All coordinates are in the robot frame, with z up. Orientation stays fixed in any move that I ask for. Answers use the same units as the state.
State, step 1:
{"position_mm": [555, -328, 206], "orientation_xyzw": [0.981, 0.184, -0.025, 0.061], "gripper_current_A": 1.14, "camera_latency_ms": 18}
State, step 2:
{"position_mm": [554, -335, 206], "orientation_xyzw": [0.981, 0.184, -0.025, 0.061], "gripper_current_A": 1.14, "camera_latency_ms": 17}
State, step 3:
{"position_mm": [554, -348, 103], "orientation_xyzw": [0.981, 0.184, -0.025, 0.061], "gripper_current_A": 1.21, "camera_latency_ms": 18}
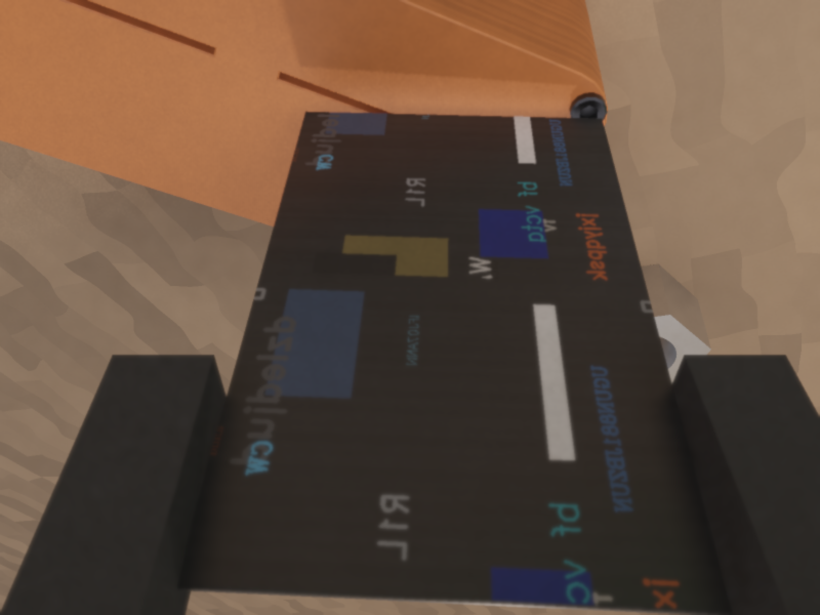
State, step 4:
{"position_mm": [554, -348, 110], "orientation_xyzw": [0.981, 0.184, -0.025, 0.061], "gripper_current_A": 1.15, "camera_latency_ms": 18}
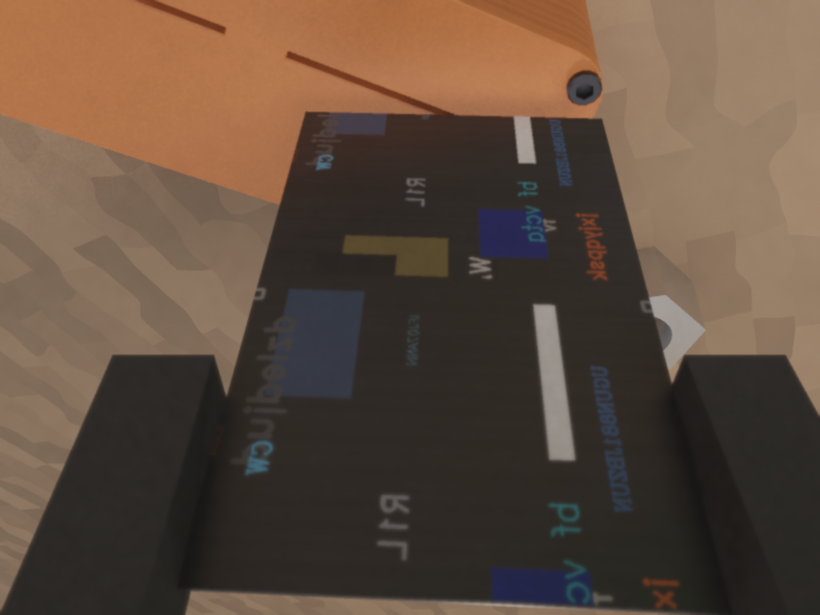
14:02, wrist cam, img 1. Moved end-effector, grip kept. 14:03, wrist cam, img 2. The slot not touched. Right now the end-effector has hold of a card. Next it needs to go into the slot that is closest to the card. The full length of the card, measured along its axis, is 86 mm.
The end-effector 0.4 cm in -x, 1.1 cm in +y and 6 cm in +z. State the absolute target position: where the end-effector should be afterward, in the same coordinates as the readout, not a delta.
[550, -337, 170]
